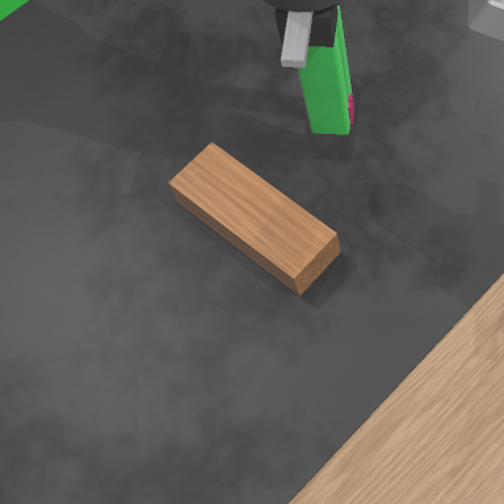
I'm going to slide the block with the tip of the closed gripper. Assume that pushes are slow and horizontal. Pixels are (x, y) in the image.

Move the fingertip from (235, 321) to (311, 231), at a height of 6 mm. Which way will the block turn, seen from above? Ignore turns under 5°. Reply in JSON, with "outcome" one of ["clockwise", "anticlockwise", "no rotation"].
{"outcome": "anticlockwise"}
